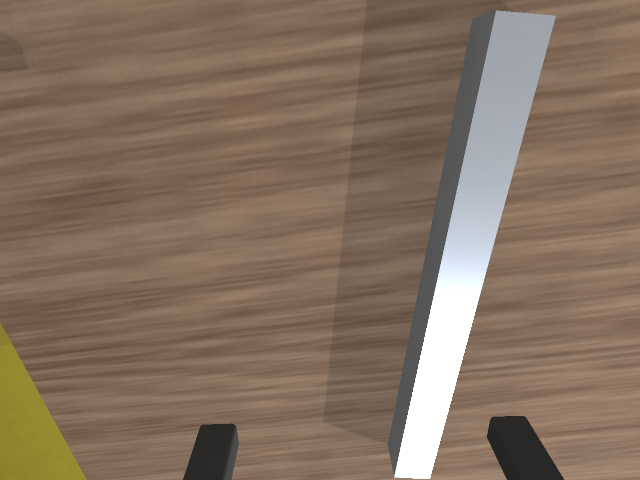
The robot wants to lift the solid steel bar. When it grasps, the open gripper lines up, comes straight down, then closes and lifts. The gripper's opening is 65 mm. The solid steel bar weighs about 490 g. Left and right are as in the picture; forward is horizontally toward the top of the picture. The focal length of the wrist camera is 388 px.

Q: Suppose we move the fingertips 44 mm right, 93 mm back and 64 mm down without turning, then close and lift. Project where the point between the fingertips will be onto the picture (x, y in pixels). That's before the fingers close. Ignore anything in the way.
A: (427, 455)

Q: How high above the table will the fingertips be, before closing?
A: 8 mm

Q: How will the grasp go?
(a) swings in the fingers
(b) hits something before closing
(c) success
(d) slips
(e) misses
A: a
